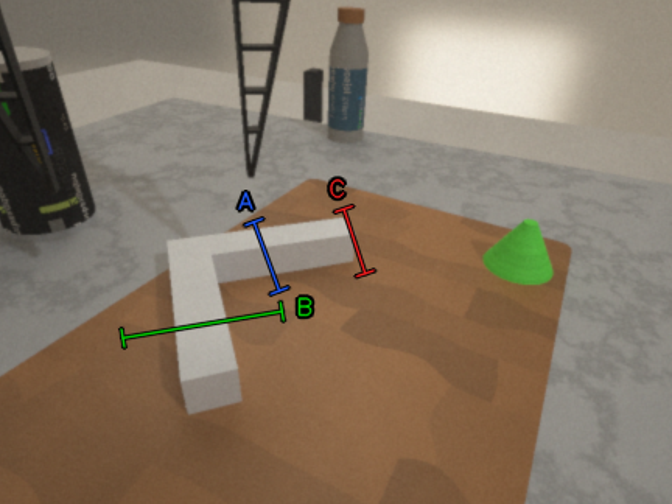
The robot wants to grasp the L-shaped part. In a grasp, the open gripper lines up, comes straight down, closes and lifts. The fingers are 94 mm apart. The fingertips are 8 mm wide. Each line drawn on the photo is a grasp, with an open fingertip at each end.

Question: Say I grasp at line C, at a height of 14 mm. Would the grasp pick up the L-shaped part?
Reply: No.
